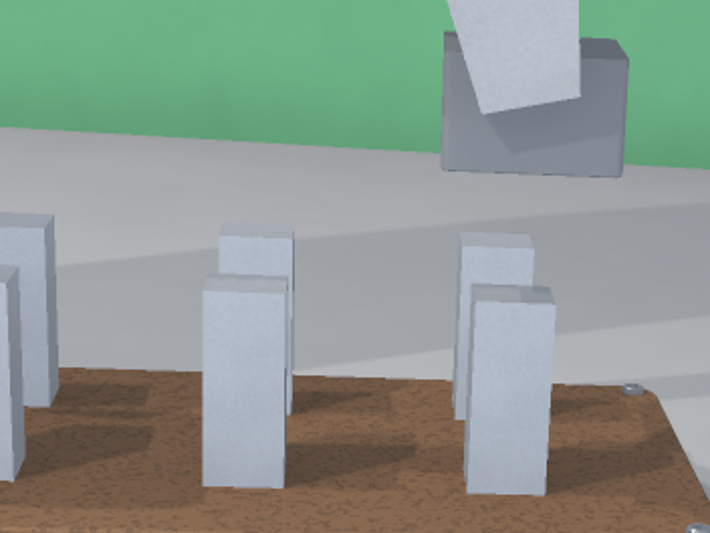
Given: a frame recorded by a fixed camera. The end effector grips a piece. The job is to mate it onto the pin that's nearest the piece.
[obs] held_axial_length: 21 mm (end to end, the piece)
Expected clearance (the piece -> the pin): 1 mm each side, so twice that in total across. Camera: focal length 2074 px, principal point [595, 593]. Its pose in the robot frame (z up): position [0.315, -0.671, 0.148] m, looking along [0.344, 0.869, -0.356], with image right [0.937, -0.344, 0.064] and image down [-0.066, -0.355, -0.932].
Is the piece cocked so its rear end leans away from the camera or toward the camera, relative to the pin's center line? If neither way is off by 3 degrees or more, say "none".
none
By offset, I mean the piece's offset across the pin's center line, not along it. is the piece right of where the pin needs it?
yes
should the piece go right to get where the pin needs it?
no
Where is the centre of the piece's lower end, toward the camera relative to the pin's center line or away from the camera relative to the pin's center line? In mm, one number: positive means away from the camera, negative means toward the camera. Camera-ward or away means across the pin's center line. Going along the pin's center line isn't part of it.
2
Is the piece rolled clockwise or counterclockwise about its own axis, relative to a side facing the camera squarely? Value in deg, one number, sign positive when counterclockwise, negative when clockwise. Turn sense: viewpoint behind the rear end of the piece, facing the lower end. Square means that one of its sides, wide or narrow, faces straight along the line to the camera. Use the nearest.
3
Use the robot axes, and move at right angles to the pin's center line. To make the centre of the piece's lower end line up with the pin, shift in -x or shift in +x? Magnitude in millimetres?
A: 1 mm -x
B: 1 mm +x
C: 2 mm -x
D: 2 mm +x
C
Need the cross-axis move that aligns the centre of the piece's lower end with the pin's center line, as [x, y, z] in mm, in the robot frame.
[-2.2, -1.4, 0.0]
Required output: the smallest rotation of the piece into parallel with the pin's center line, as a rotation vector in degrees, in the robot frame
[0, 1, 0]
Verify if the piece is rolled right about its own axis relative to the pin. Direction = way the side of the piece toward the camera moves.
no
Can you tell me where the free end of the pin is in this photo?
[513, 293]
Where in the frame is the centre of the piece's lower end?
[528, 159]
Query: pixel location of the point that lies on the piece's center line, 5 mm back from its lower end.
[530, 132]
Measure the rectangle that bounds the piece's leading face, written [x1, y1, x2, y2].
[440, 141, 623, 178]
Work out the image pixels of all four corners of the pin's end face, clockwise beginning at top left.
[471, 283], [549, 286], [556, 304], [475, 301]
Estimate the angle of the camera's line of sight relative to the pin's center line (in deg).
77
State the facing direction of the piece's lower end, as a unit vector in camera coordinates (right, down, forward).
[-0.05, 0.93, 0.36]
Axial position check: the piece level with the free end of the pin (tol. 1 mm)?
no
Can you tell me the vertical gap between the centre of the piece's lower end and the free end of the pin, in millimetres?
25
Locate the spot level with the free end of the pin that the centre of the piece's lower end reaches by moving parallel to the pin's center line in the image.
[521, 291]
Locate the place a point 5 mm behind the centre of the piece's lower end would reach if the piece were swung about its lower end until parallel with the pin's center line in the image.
[530, 132]
